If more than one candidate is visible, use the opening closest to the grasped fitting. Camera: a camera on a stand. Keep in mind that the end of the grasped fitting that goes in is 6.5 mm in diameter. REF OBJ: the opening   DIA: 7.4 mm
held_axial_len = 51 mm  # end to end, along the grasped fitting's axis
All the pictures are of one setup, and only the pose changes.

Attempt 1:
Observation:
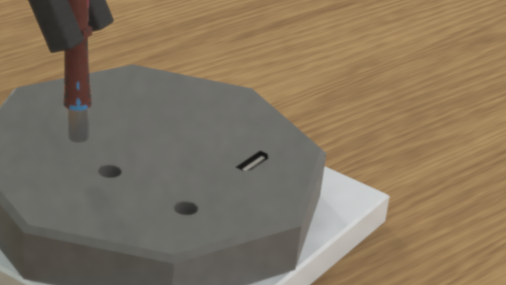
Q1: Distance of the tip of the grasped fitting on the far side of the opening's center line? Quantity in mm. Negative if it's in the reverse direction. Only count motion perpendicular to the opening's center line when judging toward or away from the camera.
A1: 2.4
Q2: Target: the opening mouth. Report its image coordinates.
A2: (109, 171)
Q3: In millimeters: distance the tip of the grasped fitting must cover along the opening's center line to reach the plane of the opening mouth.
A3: 10.5 mm

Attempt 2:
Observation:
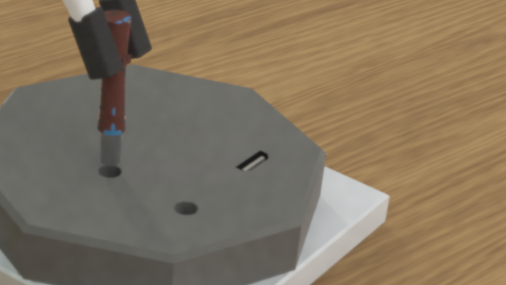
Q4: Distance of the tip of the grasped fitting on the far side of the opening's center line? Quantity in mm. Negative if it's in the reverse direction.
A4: 0.0
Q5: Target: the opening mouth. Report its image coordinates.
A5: (109, 171)
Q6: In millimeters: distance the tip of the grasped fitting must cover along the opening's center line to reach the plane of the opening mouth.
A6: 3.9 mm

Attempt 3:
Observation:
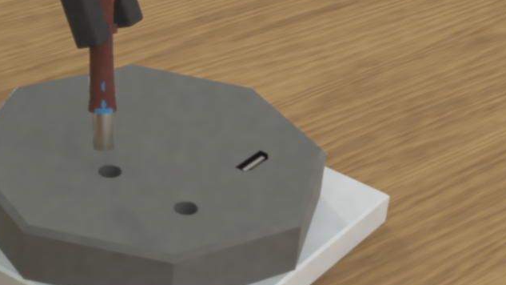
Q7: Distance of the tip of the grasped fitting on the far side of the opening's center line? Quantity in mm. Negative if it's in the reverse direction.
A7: -6.1
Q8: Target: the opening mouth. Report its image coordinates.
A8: (109, 171)
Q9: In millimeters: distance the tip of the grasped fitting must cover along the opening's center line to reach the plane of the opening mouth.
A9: 12.3 mm

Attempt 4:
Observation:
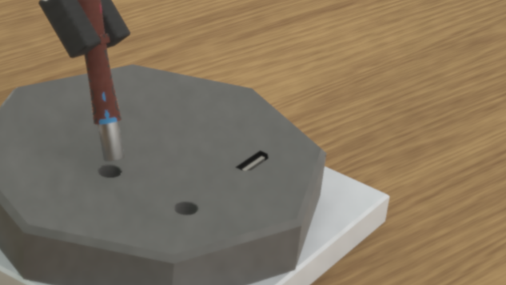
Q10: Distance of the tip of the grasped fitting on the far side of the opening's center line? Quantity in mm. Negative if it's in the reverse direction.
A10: -3.2
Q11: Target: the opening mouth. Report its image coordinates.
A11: (109, 171)
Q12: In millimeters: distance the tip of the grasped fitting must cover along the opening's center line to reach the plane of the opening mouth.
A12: 6.7 mm

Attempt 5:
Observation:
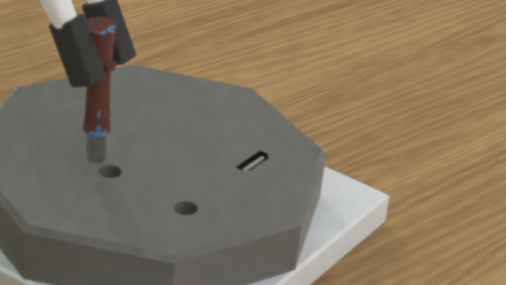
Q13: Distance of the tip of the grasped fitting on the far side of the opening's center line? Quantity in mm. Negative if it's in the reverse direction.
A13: -0.6
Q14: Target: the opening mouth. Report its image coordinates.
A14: (109, 171)
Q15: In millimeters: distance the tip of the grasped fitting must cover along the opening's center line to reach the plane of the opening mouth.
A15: 5.5 mm

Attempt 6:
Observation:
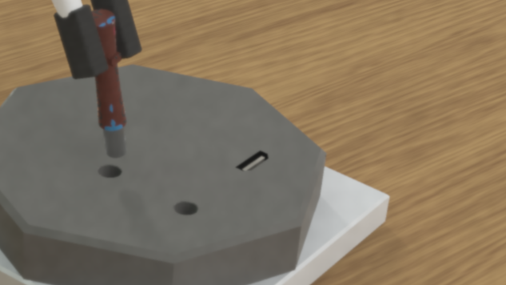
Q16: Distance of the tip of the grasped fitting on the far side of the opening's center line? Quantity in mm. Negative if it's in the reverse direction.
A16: -1.2
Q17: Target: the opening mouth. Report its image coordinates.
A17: (109, 171)
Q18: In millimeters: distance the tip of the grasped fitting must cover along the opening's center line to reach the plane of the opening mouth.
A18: 8.1 mm

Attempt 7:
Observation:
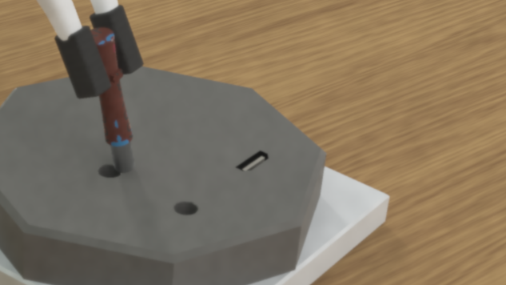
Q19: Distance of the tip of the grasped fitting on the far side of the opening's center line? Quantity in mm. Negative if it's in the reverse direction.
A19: 1.8
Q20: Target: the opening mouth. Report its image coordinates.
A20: (109, 171)
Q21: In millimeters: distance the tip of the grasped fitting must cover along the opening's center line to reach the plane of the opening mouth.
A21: 0.8 mm

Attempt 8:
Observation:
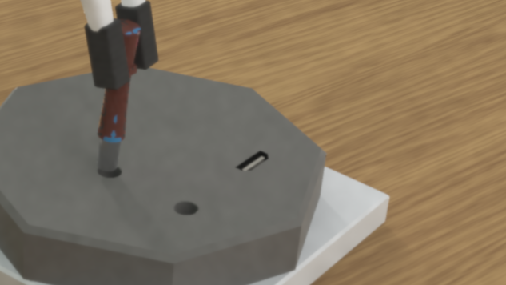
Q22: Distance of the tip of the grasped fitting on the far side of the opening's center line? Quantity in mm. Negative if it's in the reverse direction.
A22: -1.2
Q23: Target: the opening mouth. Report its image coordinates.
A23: (109, 171)
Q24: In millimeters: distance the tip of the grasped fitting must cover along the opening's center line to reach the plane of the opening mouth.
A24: 2.8 mm
